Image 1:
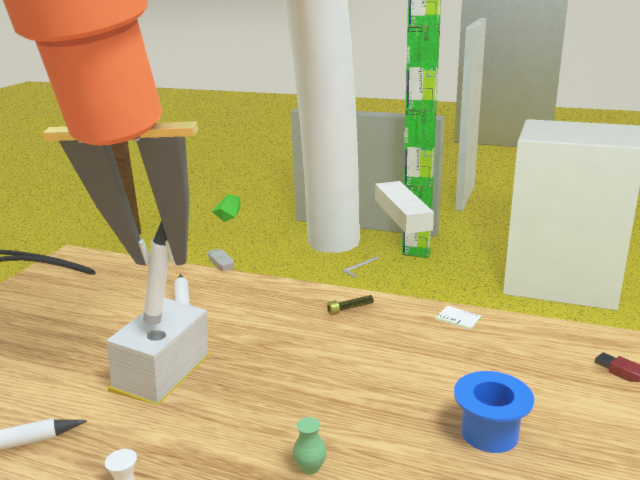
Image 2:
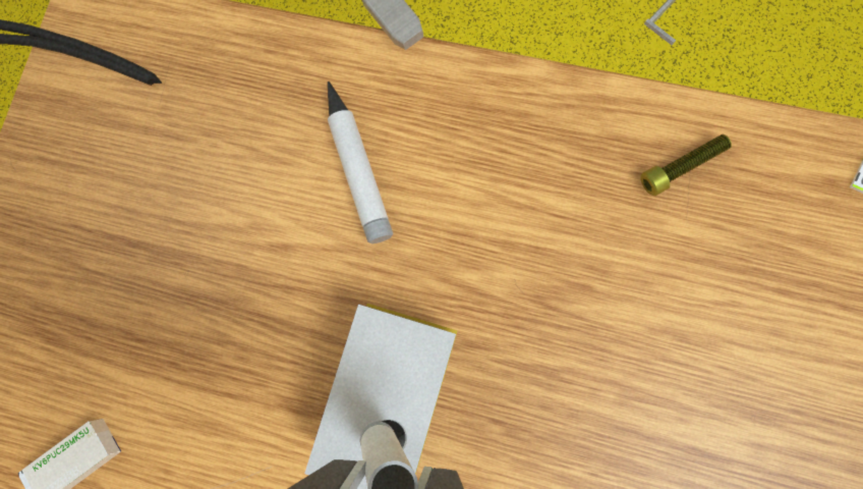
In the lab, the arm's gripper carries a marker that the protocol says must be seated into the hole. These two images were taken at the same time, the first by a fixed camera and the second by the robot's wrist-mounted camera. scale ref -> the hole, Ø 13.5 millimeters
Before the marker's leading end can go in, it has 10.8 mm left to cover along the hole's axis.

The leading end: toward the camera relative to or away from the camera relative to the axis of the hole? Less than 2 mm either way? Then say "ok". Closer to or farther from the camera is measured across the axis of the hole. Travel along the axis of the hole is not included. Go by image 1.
Away

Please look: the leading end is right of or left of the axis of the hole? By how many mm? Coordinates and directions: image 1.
Left, 2 mm

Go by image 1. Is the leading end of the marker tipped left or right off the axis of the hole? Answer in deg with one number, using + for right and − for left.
-9

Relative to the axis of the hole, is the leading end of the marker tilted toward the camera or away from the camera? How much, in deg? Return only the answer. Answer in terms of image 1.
Away, 3°

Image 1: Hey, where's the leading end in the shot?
(152, 320)

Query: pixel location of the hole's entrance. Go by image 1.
(156, 334)

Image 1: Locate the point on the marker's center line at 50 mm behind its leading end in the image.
(159, 261)

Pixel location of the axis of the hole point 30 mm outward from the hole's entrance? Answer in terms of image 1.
(153, 299)

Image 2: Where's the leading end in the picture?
(377, 439)

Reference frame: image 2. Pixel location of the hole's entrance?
(388, 438)

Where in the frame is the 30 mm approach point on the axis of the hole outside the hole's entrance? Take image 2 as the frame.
(380, 454)

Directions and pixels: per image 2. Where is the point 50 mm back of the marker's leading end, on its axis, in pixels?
(388, 472)

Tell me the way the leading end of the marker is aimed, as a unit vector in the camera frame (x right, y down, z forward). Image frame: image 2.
[-0.15, 0.14, 0.98]

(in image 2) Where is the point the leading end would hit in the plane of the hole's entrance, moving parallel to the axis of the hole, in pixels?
(380, 433)

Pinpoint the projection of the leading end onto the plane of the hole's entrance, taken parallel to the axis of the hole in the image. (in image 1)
(152, 333)

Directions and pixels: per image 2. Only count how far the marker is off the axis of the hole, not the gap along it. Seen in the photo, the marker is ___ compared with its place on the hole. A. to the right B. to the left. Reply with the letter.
B

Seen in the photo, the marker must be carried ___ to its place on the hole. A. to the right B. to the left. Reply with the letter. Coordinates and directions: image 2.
A
